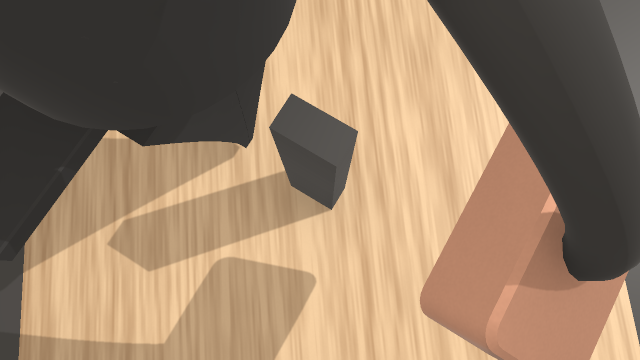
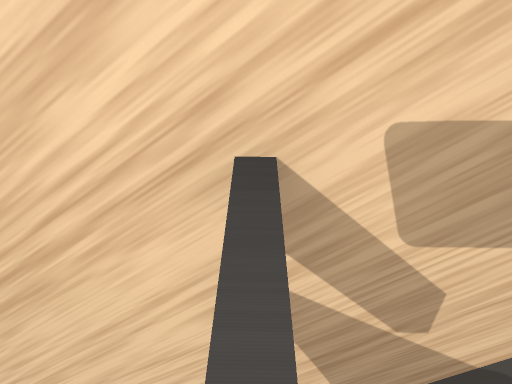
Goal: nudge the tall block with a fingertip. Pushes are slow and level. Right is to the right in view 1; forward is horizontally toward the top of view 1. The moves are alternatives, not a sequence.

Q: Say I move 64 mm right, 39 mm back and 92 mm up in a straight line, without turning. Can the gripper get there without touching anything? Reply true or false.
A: false

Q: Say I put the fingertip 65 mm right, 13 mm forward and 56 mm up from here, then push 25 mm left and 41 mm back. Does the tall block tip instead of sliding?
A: Yes

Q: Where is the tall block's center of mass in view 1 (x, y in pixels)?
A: (316, 165)
